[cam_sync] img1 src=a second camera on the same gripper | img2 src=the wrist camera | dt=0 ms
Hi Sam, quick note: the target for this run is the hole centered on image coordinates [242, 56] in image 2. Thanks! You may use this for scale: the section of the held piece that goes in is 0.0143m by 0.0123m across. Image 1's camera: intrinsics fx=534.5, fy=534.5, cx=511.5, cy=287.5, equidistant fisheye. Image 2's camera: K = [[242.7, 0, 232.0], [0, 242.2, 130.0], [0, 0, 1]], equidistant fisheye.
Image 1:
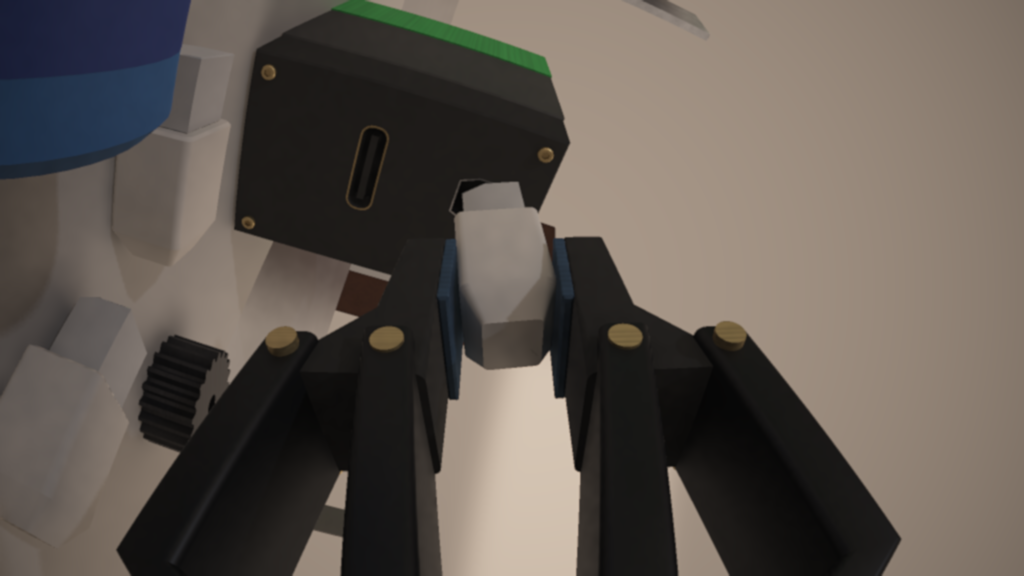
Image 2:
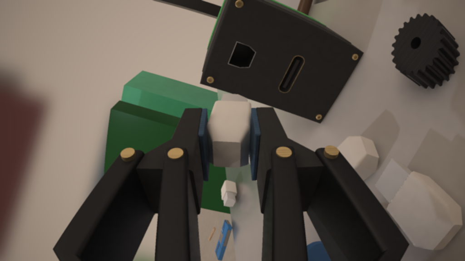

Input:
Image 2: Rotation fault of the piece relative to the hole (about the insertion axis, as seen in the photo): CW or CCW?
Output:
CCW
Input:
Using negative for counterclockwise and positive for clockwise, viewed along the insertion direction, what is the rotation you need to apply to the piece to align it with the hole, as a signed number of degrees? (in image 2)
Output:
+21°
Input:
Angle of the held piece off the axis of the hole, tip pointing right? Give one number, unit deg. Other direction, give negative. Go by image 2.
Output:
+5
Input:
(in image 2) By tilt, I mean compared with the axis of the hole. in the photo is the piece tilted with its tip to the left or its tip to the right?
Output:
right
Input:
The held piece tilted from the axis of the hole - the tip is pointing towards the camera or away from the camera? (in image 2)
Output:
away
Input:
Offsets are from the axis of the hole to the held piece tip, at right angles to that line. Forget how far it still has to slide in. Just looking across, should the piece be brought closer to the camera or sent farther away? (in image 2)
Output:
closer
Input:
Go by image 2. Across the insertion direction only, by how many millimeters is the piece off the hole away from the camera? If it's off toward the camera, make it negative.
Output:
+14.9 mm
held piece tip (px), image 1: x=490, y=209
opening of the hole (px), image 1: x=476, y=202
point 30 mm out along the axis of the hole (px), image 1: x=471, y=258
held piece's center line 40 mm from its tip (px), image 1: x=511, y=340
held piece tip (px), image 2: x=235, y=106
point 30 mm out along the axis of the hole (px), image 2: x=245, y=75
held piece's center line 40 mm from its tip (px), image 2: x=227, y=153
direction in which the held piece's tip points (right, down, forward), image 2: [0.09, -0.52, 0.85]
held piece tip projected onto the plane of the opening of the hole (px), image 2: x=233, y=79
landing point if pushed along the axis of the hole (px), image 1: x=492, y=153
